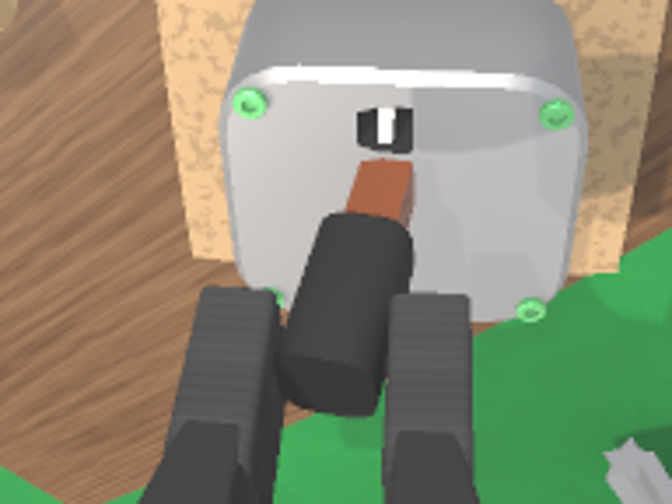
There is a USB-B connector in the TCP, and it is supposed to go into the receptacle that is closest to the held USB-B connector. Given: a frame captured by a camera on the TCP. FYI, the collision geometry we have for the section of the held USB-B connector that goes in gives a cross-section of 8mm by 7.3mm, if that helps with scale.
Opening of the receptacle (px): (384, 130)
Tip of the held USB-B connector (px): (388, 177)
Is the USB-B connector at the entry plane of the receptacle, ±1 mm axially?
No
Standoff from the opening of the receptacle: 8 mm
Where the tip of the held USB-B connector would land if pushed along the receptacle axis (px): (391, 141)
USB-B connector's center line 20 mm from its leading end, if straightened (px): (380, 286)
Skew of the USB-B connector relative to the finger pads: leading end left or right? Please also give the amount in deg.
9.6 degrees right
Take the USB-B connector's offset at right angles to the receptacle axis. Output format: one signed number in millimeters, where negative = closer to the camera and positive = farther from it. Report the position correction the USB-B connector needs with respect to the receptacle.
-2
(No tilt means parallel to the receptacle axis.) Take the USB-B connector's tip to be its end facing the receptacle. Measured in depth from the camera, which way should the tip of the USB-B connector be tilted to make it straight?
Away from the camera
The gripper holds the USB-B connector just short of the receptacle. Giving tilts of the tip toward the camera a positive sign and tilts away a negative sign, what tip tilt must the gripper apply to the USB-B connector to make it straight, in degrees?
-5.2°
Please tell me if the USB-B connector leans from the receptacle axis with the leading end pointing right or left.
Right
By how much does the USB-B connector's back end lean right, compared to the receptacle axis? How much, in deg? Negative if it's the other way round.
-9.2
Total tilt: 10.5 degrees
